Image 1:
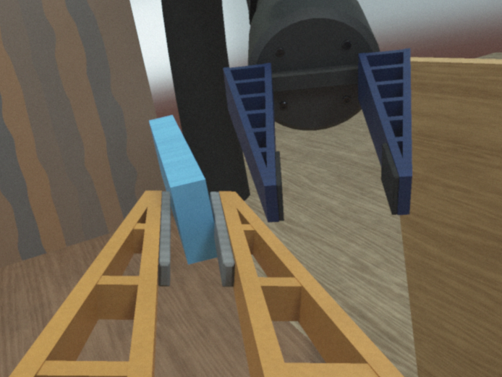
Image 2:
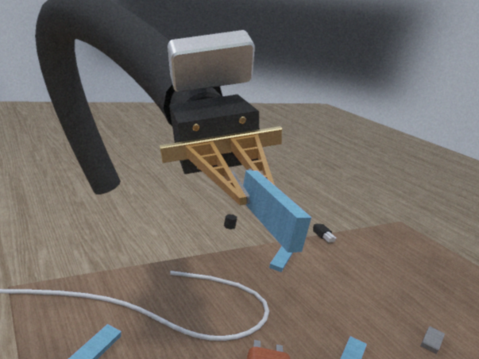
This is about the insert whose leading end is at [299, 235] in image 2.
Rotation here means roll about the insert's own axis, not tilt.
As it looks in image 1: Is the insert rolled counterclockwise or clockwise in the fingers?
counterclockwise
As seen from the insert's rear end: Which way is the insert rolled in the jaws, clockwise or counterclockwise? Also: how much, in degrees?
counterclockwise, 13 deg
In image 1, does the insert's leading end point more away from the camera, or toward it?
away
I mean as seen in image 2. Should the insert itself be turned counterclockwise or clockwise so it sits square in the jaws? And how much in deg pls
counterclockwise, 13 deg
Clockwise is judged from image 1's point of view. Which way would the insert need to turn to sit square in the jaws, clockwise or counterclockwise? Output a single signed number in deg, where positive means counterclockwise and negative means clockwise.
-13
